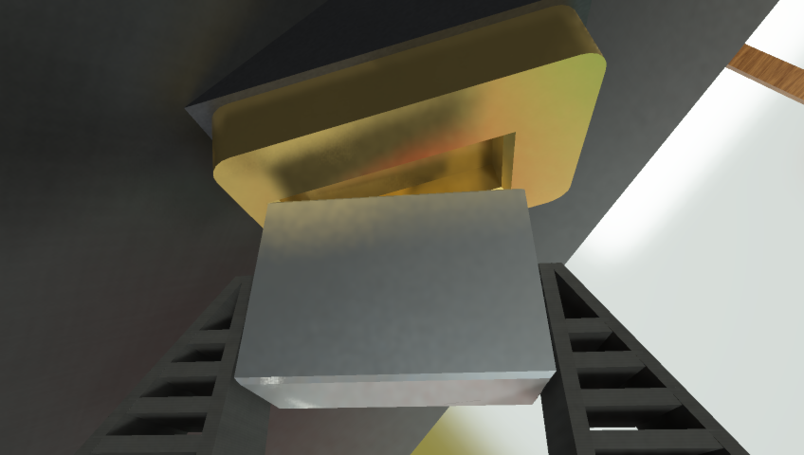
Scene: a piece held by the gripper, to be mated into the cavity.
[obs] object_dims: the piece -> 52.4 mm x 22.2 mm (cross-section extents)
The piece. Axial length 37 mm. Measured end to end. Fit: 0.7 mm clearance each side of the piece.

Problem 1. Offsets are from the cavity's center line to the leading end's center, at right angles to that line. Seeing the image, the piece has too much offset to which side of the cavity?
The left

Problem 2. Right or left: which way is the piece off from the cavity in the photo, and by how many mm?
Left, 2 mm

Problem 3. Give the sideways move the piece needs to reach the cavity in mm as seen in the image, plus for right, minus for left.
+2 mm

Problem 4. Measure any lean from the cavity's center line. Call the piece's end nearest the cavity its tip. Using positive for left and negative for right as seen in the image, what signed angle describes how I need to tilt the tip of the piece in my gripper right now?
12°

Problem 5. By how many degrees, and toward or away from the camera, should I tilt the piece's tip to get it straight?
5 degrees, toward the camera.

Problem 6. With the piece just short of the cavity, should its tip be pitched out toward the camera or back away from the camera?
Out toward the camera

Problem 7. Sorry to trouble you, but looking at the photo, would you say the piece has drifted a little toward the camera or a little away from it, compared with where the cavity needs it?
toward

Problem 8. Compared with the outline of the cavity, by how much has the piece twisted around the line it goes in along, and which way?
Clockwise, 5°.

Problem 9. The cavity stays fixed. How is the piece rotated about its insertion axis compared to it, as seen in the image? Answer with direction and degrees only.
clockwise 5 degrees
